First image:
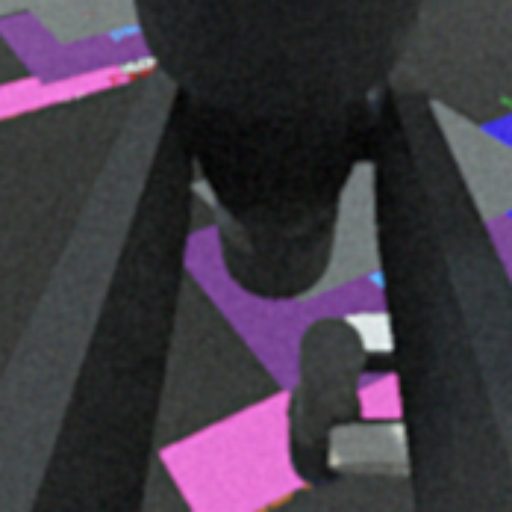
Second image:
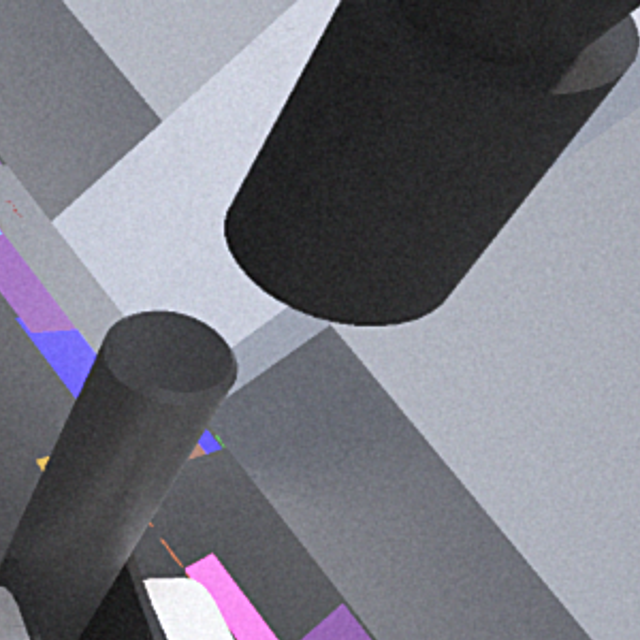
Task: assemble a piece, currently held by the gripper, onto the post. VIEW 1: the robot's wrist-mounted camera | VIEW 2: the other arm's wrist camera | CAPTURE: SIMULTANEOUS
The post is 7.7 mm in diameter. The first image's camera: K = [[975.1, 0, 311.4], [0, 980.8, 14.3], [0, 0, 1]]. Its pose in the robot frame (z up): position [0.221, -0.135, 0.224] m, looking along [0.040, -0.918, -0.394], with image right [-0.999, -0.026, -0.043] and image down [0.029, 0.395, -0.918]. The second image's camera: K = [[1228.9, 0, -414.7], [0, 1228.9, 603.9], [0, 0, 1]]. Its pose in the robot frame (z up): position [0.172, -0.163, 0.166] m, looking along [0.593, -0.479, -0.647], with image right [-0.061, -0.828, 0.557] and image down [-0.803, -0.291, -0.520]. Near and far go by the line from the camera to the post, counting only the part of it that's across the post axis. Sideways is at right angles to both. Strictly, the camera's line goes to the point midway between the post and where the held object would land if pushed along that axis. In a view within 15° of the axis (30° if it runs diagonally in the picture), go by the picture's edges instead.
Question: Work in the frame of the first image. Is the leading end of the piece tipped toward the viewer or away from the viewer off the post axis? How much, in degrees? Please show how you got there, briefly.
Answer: If it were straight, the piece would be seen about 18° from end-on
It's seen about 18° from end-on
Its back end leans 18 - 18 = 0°
Answer: 0°

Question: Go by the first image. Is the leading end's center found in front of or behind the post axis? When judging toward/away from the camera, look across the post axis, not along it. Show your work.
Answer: The first image: leading end at (277, 244), post at (332, 349)
The second image: leading end at (335, 249), post at (173, 350)
Let g be the gap along the axis, d the offset away from the first image's camera, and s the offset to the right in the first image
s ≈ -6.5 mm
In the first image it looks 10.7 mm out along the axis: 0.22 g + 0.97 d + 0.12 s = 10.7
In the second image it looks 8.7 mm out along the axis: 0.76 g + 0.38 d - 0.53 s = 8.7
Solving: g = 1.1 mm, d = 11.6 mm
Answer: behind

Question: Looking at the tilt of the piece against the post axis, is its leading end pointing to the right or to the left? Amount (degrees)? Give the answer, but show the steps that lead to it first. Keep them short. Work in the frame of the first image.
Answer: Leading end at (277, 244)
50 mm back along its center line: (277, 26)
If it were straight, that would be at (263, 27)
The difference has a component of 14.5 px to the right
At about 13.38 px/mm, that's 14.5 / 13.38 = 1.1 mm
Its back end leans asin(1.1 / 50) = 1° that way, so its leading end points to the left
Answer: 1° left

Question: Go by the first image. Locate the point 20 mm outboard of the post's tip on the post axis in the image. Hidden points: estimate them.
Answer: (338, 300)

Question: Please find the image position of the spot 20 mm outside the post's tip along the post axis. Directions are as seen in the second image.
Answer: (342, 32)

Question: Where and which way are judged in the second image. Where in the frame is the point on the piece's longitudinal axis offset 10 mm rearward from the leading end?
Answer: (429, 107)

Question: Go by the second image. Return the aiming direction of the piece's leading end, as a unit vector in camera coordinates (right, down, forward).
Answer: [0.01, 0.53, 0.85]

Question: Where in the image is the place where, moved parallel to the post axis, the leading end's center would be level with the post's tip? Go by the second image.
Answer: (327, 263)

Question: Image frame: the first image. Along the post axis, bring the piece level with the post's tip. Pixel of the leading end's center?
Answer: (277, 247)

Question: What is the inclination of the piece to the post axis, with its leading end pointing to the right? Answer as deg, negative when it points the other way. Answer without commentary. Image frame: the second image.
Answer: -1
